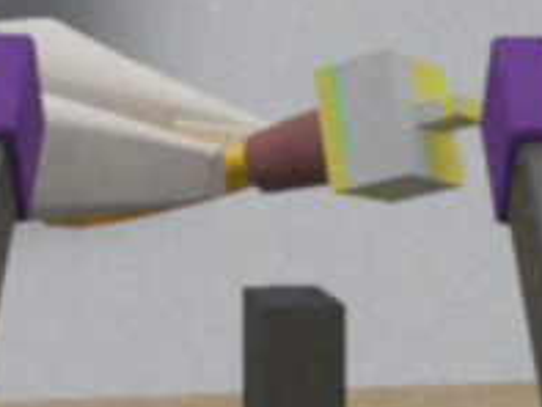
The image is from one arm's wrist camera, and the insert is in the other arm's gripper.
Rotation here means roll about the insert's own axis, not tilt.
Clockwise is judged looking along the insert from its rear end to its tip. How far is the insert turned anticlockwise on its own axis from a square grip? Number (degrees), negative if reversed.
14
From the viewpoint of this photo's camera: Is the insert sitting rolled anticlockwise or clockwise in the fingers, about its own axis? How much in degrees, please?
14° clockwise
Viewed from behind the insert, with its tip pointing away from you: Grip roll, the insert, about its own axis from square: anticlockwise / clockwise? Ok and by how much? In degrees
14° anticlockwise
